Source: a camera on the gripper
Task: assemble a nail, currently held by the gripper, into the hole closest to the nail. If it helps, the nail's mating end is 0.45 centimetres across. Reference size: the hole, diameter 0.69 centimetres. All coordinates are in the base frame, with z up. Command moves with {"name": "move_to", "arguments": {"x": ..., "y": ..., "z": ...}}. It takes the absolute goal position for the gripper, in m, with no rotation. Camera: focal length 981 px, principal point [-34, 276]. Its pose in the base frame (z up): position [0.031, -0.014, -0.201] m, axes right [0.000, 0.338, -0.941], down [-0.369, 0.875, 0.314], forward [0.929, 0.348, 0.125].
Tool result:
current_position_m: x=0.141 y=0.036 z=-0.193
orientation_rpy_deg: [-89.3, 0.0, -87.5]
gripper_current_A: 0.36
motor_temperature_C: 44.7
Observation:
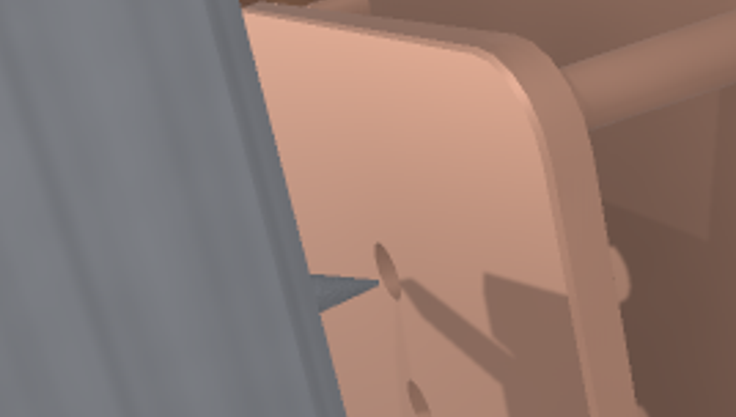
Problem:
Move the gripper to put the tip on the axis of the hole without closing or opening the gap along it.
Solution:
{"name": "move_to", "arguments": {"x": 0.143, "y": 0.036, "z": -0.193}}
